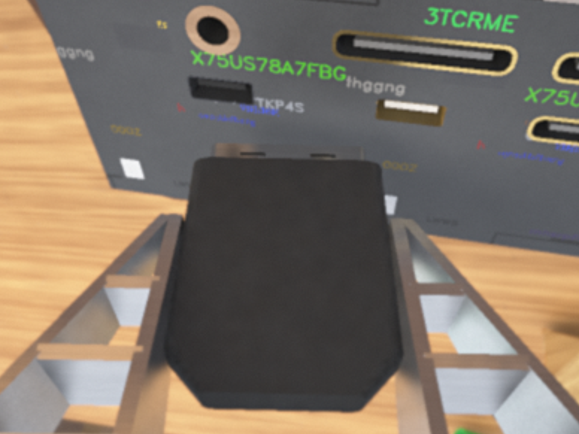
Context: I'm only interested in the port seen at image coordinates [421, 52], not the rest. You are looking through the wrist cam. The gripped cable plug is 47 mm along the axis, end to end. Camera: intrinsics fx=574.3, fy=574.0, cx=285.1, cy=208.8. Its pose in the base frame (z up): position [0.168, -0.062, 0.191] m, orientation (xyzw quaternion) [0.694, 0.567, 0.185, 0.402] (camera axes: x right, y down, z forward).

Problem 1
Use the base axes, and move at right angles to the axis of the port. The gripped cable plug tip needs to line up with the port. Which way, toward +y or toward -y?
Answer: +y
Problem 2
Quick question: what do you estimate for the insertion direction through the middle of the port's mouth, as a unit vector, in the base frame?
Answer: [0.00, 0.00, -1.00]
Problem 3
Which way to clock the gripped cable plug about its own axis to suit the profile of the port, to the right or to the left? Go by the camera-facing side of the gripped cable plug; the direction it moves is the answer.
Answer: Left
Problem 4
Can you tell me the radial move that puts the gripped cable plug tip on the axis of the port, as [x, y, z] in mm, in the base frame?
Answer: [-11.0, 25.2, 0.0]
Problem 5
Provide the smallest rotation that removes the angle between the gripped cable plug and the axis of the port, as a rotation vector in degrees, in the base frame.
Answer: [10, -2, 0]
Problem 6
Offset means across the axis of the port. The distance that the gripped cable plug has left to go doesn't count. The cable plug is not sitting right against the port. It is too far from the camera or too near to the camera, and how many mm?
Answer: Too far from the camera, by 19.2 mm.
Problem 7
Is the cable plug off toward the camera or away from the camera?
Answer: away from the camera
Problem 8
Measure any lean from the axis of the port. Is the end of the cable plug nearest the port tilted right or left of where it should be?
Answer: left
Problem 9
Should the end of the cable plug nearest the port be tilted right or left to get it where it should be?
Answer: right
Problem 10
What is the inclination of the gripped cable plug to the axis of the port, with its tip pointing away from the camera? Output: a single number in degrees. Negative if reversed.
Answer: +1.4
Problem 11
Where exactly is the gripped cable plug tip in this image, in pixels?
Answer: x=287, y=151
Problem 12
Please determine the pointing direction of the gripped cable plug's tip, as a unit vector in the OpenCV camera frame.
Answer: [0.02, -0.78, 0.63]
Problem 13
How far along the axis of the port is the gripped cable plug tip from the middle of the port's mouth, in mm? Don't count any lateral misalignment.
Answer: 10.0 mm
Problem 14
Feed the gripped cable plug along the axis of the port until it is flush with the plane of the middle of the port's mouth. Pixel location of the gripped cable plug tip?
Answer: x=297, y=115
